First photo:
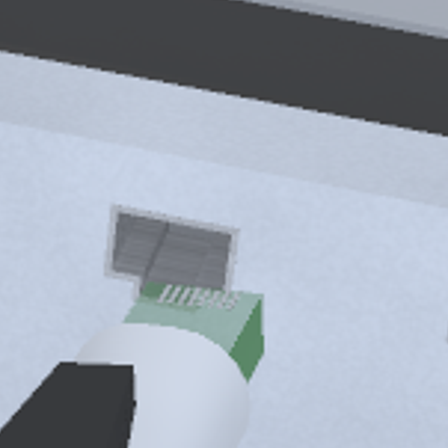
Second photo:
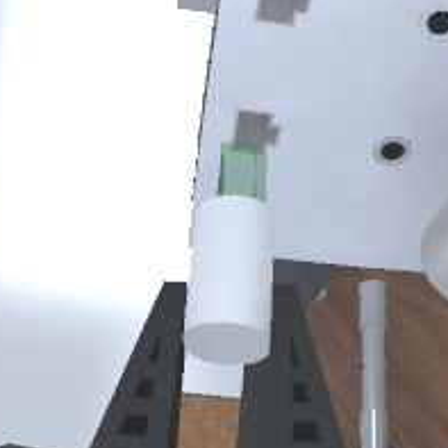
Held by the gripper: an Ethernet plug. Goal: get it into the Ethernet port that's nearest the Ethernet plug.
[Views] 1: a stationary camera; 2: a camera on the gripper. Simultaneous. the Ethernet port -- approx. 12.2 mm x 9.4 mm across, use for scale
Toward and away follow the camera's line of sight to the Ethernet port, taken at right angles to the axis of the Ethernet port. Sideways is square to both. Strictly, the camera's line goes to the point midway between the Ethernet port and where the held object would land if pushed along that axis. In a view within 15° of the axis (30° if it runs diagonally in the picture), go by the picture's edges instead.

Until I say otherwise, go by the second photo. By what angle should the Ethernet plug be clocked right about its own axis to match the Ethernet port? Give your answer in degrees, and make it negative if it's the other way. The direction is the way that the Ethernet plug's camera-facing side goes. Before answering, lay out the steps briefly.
Across its leading end, its midline runs from (218, 159) to (261, 161)
Matched to the Ethernet port, that would run from (218, 157) to (261, 163)
So it's rolled about 9° left
Answer: 9
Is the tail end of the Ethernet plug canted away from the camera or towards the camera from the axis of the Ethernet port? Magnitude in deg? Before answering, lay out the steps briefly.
Leading end at (239, 160)
30 mm back along its center line: (230, 288)
If it were straight, that would be at (231, 281)
The difference has a component of 8.1 px away from the camera
At about 3.23 px/mm, that's 8.1 / 3.23 = 2.5 mm
Its tail end leans asin(2.5 / 30) = 5° that way, so its leading end points towards the camera
Answer: away, 5°
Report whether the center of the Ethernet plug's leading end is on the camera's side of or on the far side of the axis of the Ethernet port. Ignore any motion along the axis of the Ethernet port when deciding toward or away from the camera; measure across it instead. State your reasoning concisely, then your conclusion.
The second photo: leading end at (239, 160), Ethernet port at (251, 132)
The first photo: leading end at (206, 316), Ethernet port at (170, 252)
Let g be the gap along the axis, d the offset away from the second photo's camera, and s the offset to the right in the second photo
s ≈ -2.2 mm
In the second photo it looks 5.8 mm out along the axis: 0.68 g + 0.74 d + 0.01 s = 5.8
In the first photo it looks 5.8 mm across the axis (right is positive): -0.94 d + 0.35 s = 5.8
Solving: g = 16.2 mm, d = -7.0 mm
Answer: camera's side
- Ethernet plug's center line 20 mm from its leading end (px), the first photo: (146, 417)
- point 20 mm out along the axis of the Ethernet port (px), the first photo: (128, 346)
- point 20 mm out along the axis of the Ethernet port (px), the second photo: (248, 197)
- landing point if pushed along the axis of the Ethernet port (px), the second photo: (243, 108)
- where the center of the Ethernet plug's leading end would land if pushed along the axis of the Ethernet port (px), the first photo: (236, 241)
